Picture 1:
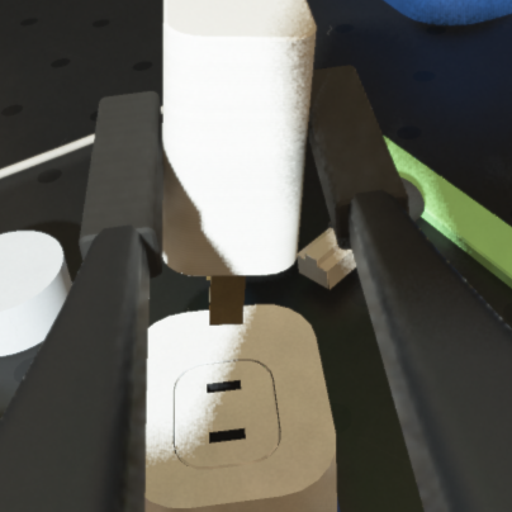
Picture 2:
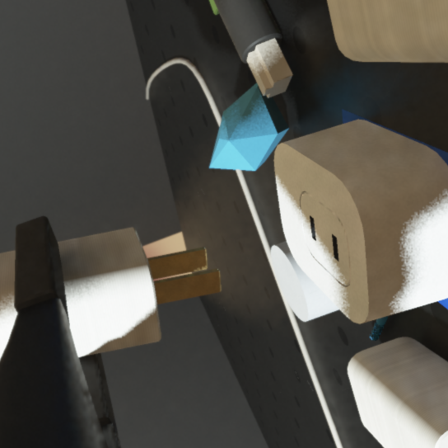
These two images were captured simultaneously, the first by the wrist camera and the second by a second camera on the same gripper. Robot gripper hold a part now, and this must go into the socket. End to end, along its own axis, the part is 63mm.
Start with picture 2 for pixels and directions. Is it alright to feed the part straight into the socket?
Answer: Not yet. Tilt the part's tail end 6° down in the image and 2° away from the camera, pivoting on its tip. Move the part 0.7 mm down in the image and 2.3 mm away from the camera. Then slide it straight in.
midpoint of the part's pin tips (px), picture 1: (223, 300)
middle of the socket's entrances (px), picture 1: (225, 410)
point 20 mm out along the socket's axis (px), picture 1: (218, 339)
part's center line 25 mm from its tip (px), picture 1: (228, 192)
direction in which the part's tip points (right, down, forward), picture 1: [-0.06, 0.91, 0.40]
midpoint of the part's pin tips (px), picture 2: (213, 268)
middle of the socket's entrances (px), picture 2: (323, 237)
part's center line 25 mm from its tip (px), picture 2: (122, 286)
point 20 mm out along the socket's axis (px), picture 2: (252, 259)
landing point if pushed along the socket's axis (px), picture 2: (325, 234)
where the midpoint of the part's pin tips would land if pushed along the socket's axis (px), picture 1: (234, 415)

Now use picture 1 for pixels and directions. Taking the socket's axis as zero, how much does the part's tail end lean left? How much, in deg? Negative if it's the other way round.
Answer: -6
